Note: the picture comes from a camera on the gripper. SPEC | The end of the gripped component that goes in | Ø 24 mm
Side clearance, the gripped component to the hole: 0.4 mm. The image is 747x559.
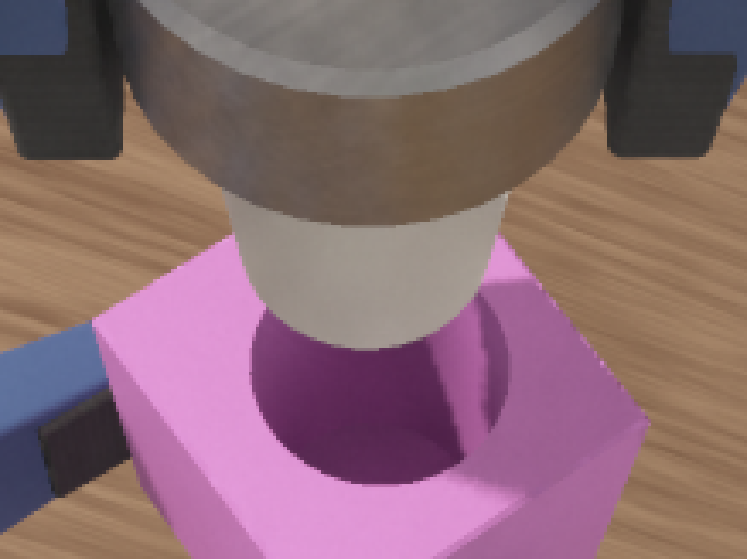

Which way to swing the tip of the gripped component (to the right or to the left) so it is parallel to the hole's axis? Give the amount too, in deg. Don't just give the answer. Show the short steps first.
Tip at [365, 236]
20 mm back along its center line: [366, 59]
If it were straight, that would be at [369, 69]
The difference has a component of 3.5 px to the left
At about 14.42 px/mm, that's 3.5 / 14.42 = 0.2 mm
Its tail end leans asin(0.2 / 20) = 1° that way, so its tip points to the right
So: 1° left
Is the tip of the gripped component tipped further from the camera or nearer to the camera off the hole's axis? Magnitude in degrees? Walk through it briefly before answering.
Tip at [365, 236]
20 mm back along its center line: [366, 59]
If it were straight, that would be at [369, 69]
The difference has a component of 10.0 px further from the camera
At about 12.52 px/mm, that's 10.0 / 12.52 = 0.8 mm
Its tail end leans asin(0.8 / 20) = 2° that way, so its tip points nearer to the camera
So: 2° nearer
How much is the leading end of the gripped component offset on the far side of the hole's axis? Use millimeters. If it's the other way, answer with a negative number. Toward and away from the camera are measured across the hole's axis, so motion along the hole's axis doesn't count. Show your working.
Tip at [365, 236], hole at [380, 365]
Gap along the axis ≈ 21.5 mm
Pushed straight in, it lands at [362, 368]
Its miss has a component of 3.7 px nearer to the camera
Scale that way ≈ 9.57 px/mm
Offset = 3.7 / 9.57 = 0.4 mm
So: -0.4
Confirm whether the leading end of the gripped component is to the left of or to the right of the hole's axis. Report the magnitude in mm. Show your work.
Tip at [365, 236], hole at [380, 365]
Gap along the axis ≈ 21.5 mm
Pushed straight in, it lands at [362, 368]
Its miss has a component of 17.9 px to the left
Scale that way ≈ 10.5 px/mm
Offset = 17.9 / 10.5 = 1.7 mm
So: 1.7 mm left
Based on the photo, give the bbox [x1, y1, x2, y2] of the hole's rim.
[249, 249, 510, 486]
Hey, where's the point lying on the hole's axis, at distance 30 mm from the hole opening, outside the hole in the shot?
[389, 168]
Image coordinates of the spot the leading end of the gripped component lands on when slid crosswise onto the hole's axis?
[386, 233]
